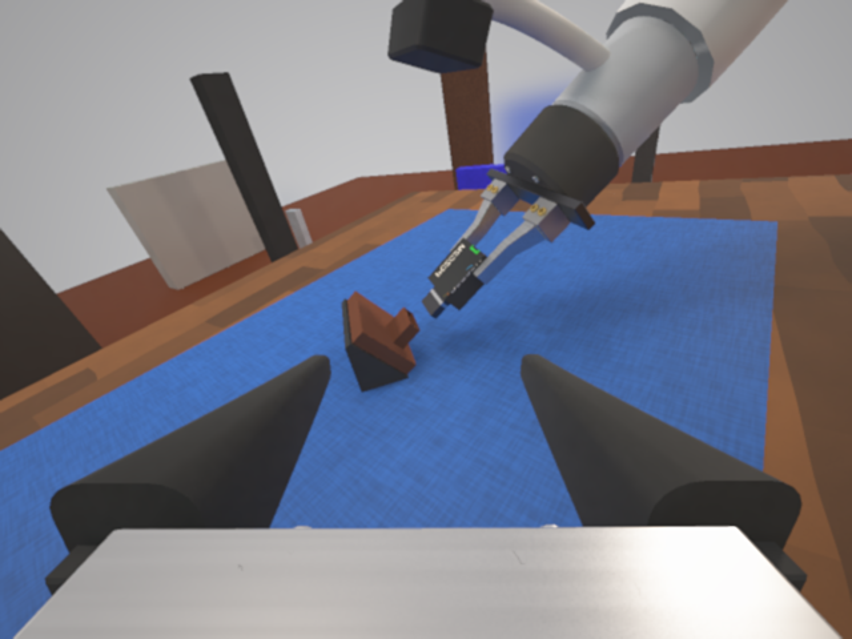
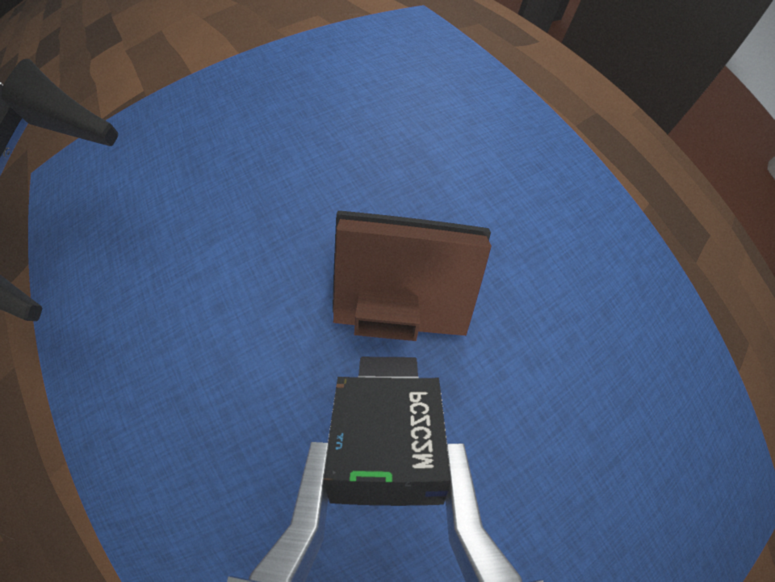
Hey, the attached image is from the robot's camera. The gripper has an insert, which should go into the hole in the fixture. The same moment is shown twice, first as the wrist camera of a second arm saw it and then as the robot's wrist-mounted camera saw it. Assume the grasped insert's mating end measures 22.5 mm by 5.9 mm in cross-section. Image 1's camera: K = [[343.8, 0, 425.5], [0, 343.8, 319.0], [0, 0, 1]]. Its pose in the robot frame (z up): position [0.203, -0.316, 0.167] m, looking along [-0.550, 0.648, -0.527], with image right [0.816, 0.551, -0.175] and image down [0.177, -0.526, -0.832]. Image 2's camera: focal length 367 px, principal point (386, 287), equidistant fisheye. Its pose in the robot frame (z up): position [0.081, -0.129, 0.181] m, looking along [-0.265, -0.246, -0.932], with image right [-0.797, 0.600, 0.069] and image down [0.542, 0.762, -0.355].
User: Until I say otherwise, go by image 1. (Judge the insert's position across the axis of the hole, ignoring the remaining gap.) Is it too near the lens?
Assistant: No

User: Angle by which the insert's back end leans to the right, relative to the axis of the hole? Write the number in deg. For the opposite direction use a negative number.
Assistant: -0.4

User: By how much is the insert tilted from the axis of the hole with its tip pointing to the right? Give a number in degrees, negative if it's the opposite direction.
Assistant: 0.4

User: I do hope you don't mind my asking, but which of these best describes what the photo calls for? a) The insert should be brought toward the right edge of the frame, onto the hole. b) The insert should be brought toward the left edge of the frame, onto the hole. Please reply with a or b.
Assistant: b

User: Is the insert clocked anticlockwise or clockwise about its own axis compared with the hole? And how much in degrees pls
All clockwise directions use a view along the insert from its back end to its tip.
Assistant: anticlockwise, 5.8°

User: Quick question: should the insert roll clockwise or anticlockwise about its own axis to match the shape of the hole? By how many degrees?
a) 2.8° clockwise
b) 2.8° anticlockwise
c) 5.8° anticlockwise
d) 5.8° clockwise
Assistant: d

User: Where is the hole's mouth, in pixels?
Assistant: (411, 318)

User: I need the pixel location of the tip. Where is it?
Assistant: (428, 310)

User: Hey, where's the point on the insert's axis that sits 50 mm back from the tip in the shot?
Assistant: (473, 260)

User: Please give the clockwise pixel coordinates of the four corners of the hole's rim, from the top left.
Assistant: (405, 308), (412, 313), (418, 328), (411, 323)

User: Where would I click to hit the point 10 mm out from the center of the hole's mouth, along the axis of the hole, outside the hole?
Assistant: (420, 308)

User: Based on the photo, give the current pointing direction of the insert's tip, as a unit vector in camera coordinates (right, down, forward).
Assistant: [-0.66, 0.72, 0.21]

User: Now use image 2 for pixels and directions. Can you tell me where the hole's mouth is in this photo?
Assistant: (386, 329)

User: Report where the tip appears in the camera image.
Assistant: (388, 361)

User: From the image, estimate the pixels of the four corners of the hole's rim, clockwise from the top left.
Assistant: (358, 320), (415, 325), (413, 338), (357, 333)

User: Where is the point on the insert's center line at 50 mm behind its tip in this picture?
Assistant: (387, 471)

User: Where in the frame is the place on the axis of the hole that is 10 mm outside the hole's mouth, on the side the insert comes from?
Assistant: (385, 345)

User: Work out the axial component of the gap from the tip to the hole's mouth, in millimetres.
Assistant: 12 mm

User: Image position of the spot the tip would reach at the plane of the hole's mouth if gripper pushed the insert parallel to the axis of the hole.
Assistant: (389, 342)

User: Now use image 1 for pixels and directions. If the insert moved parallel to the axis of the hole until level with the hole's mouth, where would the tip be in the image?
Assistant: (417, 321)

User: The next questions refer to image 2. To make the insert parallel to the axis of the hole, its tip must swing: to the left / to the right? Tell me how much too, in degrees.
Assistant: right, 0.8°
